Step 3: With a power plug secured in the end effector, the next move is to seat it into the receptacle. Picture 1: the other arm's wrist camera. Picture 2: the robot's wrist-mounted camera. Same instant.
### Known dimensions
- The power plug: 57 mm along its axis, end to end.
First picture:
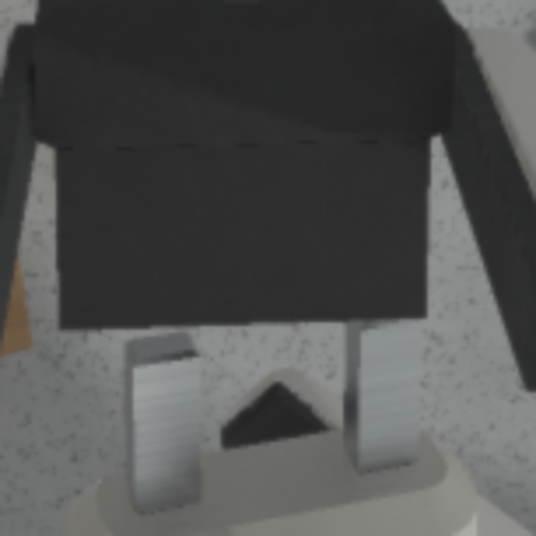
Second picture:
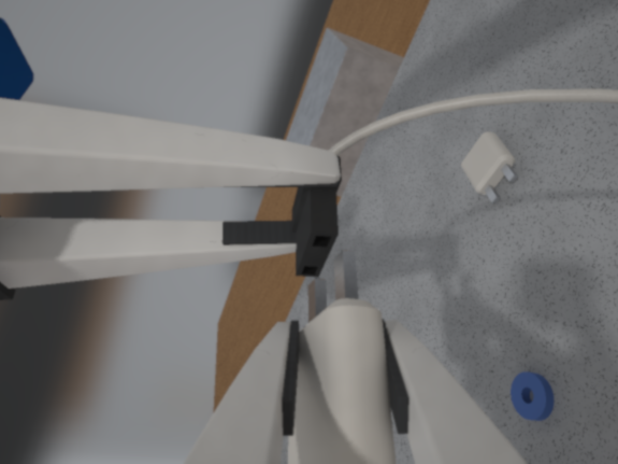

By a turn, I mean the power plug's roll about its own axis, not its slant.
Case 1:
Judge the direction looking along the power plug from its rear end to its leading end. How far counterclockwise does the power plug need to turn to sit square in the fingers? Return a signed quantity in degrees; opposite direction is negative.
22
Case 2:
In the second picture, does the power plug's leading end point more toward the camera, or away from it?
Away
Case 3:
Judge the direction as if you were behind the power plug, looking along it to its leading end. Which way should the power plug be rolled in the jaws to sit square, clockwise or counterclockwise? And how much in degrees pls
22 deg counterclockwise
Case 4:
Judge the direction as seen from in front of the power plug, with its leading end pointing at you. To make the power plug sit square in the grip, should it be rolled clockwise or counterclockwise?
Clockwise
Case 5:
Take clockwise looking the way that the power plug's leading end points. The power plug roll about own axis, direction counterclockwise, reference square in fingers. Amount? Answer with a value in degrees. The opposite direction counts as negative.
-22
